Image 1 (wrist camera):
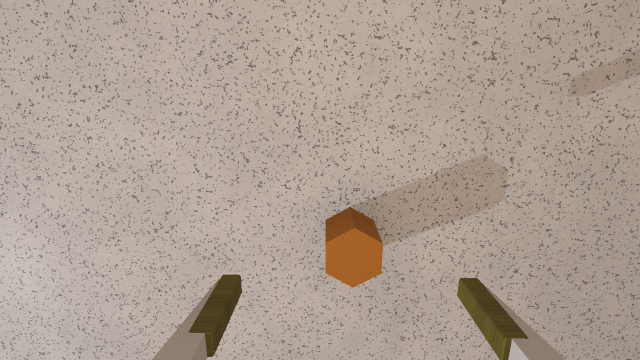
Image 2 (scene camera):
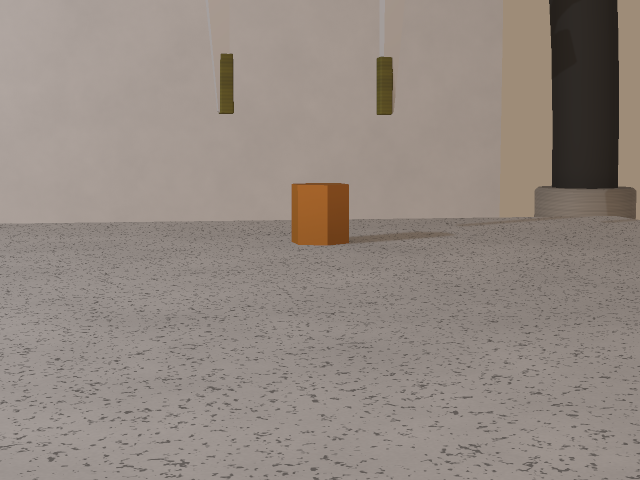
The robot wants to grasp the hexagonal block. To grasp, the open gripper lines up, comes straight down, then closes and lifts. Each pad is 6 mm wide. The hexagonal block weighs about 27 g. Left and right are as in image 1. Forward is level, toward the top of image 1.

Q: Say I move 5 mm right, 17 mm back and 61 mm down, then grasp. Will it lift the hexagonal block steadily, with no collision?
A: Yes
